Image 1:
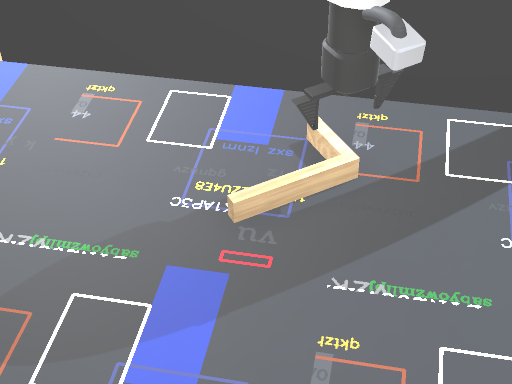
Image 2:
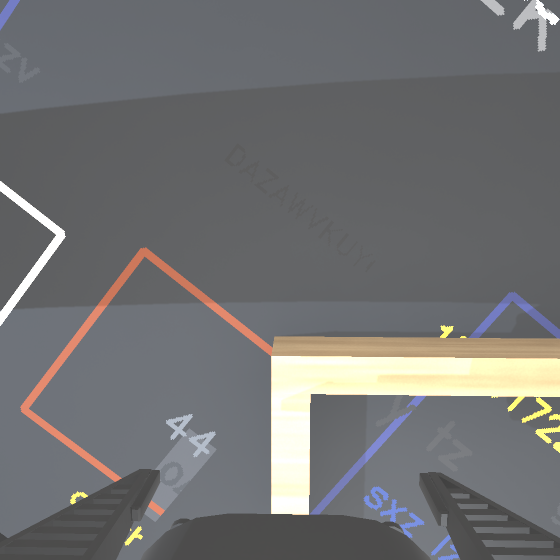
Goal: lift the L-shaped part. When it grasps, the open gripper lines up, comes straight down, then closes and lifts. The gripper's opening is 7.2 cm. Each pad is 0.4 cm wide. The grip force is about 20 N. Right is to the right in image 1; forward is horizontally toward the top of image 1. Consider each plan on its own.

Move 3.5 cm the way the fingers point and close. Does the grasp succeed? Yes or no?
No

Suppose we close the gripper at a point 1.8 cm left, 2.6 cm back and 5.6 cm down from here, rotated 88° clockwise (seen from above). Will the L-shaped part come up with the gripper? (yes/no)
yes

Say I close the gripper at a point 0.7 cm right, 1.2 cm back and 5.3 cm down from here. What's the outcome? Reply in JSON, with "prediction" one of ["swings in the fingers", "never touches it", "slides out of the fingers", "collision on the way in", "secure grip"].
{"prediction": "collision on the way in"}

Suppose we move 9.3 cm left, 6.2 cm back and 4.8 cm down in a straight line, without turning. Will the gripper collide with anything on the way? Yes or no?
Yes

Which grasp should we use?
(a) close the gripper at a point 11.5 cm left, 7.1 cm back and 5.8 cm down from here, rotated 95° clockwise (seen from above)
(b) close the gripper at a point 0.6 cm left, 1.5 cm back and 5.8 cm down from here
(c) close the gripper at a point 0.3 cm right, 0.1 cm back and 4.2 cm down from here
(a)

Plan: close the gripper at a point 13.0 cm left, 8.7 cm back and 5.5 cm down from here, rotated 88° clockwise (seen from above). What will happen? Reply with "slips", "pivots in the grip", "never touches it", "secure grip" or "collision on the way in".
never touches it

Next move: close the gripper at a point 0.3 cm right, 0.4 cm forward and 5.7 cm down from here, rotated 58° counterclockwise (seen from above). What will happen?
It slips out as the fingers close.

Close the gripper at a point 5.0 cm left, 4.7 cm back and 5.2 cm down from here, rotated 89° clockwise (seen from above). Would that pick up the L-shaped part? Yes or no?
Yes

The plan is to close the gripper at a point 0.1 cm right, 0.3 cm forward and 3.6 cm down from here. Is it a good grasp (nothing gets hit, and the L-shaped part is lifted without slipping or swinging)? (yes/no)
no

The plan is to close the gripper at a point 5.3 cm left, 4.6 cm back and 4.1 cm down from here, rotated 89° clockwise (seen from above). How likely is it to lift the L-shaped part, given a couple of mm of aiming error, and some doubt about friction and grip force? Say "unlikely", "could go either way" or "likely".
could go either way

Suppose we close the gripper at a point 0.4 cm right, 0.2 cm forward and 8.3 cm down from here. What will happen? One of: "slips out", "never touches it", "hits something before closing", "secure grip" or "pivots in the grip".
hits something before closing
